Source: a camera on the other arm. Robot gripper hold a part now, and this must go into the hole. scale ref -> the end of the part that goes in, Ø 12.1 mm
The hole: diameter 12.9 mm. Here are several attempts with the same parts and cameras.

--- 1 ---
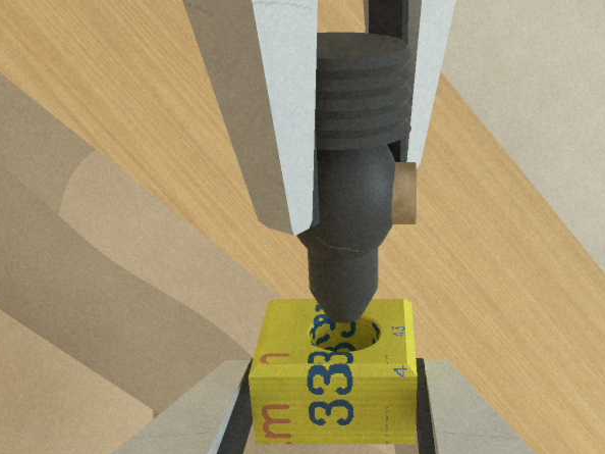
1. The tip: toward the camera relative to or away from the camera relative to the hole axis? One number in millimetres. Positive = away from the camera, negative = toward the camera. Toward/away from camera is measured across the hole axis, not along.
0.0
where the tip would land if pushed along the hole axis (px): (344, 331)
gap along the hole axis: 3.7 mm

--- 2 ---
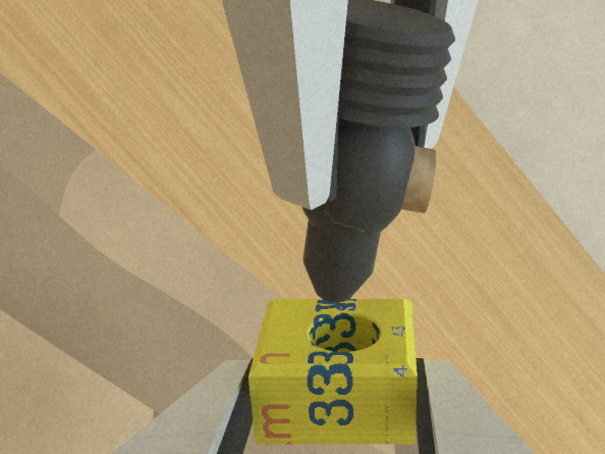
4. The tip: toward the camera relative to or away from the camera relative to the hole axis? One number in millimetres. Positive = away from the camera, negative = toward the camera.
-2.2
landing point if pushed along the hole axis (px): (335, 338)
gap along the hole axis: 9.3 mm

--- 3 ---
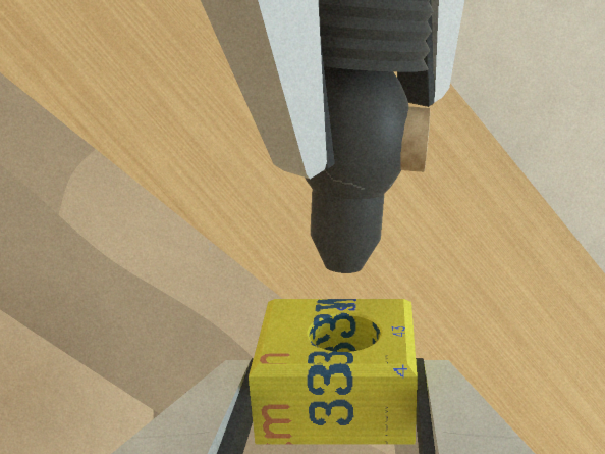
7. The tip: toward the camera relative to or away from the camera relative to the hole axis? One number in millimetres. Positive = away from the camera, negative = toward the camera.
-0.1
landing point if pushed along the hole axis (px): (345, 331)
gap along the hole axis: 13.1 mm

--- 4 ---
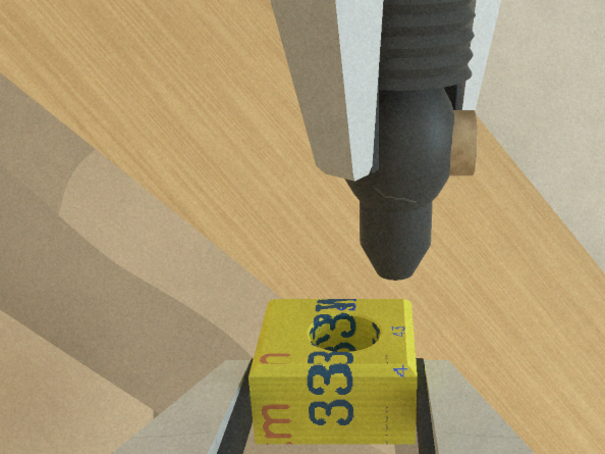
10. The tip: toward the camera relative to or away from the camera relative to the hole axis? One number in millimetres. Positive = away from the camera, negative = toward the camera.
-0.5
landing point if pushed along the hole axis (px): (394, 332)
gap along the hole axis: 12.3 mm

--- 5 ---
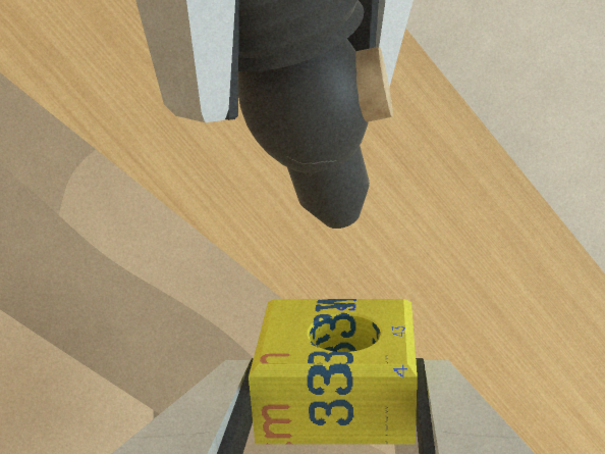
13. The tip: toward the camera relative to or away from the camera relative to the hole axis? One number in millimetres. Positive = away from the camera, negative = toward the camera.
1.8
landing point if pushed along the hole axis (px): (344, 326)
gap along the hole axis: 21.7 mm

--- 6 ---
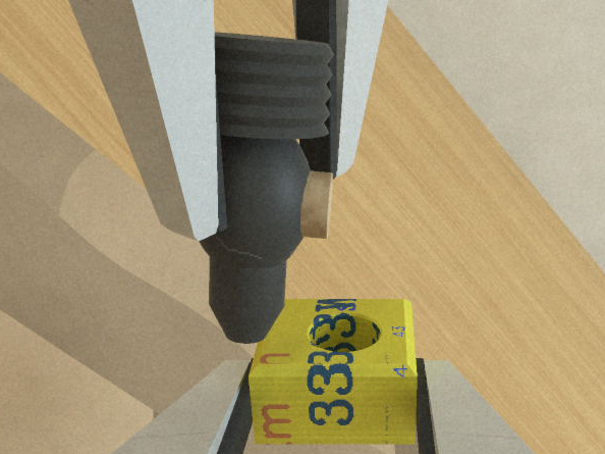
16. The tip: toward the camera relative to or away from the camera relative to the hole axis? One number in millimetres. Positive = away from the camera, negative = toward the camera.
-9.6
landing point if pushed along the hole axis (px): (248, 367)
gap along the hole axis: 6.2 mm

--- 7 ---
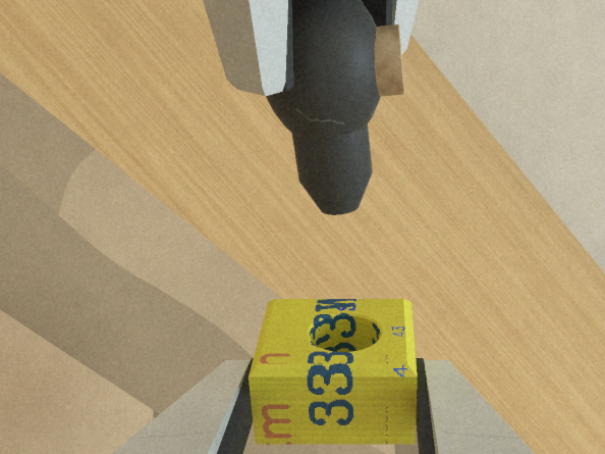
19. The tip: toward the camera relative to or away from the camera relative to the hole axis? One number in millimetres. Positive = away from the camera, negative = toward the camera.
0.0
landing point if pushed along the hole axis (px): (343, 331)
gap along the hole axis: 23.9 mm

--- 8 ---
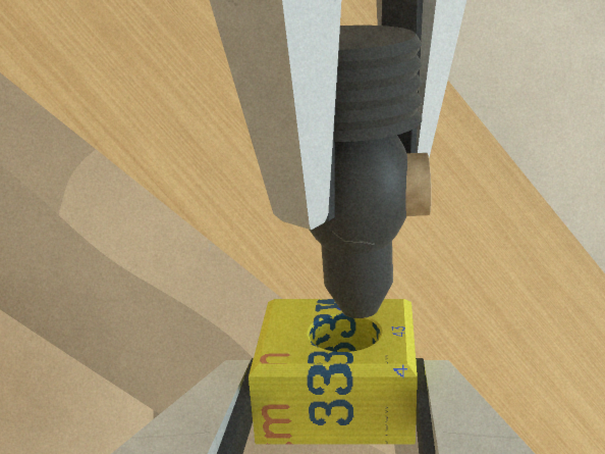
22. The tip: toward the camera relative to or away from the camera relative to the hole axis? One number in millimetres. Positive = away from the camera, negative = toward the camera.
-0.6
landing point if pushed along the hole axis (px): (360, 332)
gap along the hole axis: 4.9 mm
